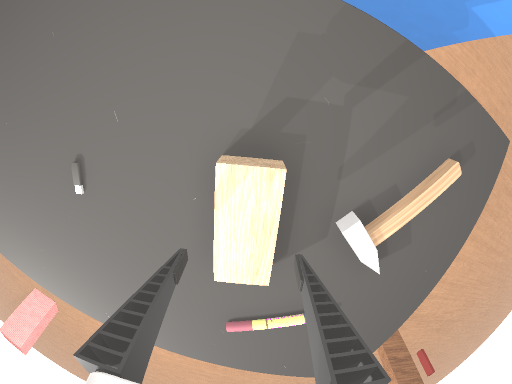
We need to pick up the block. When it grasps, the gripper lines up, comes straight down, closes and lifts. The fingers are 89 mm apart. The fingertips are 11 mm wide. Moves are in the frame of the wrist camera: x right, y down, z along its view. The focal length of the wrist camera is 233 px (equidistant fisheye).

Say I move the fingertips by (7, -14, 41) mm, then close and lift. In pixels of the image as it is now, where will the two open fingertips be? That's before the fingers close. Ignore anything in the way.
(205, 230) and (294, 234)

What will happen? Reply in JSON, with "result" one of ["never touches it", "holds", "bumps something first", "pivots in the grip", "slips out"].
{"result": "holds"}

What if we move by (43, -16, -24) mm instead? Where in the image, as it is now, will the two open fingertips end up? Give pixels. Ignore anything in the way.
(235, 243) and (354, 245)

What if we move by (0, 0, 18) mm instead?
(193, 249) and (291, 254)

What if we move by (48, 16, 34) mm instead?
(246, 262) and (334, 263)

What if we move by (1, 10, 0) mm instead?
(190, 265) and (295, 270)
